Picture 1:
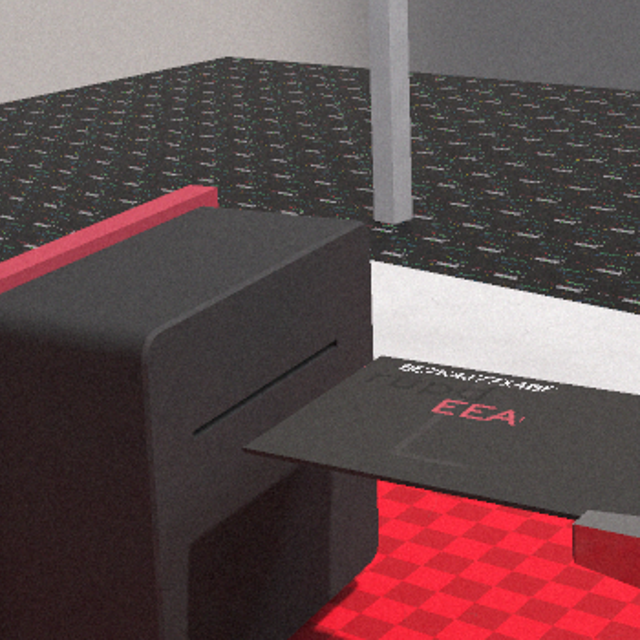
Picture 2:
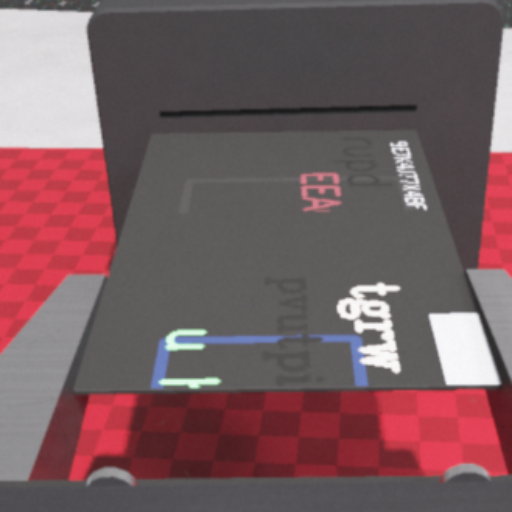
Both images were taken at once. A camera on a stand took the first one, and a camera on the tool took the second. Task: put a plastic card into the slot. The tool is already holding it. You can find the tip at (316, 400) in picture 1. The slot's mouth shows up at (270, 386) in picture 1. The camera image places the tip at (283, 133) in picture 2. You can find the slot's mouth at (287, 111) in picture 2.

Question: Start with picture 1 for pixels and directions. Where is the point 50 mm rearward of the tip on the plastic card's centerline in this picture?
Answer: (587, 447)

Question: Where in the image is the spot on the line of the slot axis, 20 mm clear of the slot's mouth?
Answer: (367, 402)

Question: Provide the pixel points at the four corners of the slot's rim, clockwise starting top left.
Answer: (195, 430), (335, 339), (335, 348), (195, 439)

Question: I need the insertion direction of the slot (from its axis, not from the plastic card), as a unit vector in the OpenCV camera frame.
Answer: [-0.80, -0.08, 0.60]

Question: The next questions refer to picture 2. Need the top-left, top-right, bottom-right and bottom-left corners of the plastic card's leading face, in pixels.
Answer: (158, 133), (409, 129), (409, 133), (159, 137)

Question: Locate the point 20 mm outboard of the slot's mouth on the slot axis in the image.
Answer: (288, 148)

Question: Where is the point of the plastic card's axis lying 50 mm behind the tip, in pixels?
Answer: (285, 252)

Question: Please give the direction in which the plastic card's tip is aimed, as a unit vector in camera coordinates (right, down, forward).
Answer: [0.00, -0.55, 0.84]

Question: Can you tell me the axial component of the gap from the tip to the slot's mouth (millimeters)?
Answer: 10.1 mm

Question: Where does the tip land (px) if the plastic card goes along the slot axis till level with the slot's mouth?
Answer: (283, 115)

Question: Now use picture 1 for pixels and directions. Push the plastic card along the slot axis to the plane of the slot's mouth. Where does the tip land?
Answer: (268, 391)

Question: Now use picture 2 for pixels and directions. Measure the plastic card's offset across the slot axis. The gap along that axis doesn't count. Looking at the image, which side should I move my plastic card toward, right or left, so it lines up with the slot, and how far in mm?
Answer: Right, 0.9 mm

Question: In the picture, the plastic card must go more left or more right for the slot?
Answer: More right

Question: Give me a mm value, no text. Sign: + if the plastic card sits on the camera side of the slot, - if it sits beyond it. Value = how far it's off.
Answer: -0.8

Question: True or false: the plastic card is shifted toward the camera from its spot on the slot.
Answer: False
